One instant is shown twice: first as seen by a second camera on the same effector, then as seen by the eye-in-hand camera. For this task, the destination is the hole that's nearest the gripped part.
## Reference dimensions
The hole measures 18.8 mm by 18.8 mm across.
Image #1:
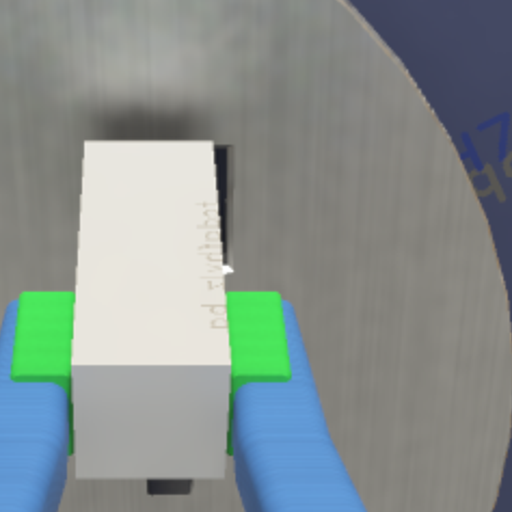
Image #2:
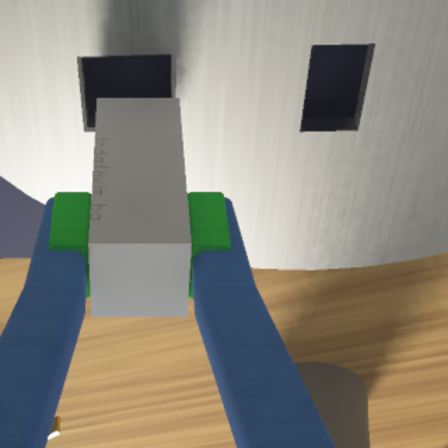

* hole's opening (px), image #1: x=162, y=212
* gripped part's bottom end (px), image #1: x=148, y=195
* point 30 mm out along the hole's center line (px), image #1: x=167, y=320
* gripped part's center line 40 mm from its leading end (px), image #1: x=150, y=386
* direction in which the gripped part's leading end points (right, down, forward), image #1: [0.00, -0.63, 0.78]
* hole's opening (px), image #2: x=128, y=94
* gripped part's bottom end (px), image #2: x=138, y=133
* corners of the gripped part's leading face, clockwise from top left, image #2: x=97, y=98, x=179, y=98, x=176, y=165, x=98, y=165
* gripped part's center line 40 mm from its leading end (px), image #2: x=139, y=257
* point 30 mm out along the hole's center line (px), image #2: x=127, y=193
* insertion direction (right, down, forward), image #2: [0.00, -0.72, 0.69]
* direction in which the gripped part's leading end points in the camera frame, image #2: [0.00, -0.63, 0.78]
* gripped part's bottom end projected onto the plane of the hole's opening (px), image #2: x=138, y=115
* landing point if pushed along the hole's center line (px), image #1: x=147, y=177
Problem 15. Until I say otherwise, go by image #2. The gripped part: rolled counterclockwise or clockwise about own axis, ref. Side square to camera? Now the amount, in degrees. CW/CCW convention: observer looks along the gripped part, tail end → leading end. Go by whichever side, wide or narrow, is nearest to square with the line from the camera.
clockwise, 0.8°
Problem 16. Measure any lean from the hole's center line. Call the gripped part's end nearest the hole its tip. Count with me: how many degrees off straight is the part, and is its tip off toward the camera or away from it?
7.2 degrees, away from the camera.
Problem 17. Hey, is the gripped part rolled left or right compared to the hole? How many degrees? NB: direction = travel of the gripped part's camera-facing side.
right, 1.9°
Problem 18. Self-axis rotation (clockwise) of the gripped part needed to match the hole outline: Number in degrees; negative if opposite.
-1.9
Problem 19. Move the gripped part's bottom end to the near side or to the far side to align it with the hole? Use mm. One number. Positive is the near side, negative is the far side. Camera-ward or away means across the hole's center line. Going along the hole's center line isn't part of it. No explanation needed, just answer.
+5.6
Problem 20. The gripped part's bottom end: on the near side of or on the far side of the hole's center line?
far side
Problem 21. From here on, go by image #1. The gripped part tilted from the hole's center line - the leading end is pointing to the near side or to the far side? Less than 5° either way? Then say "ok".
near side
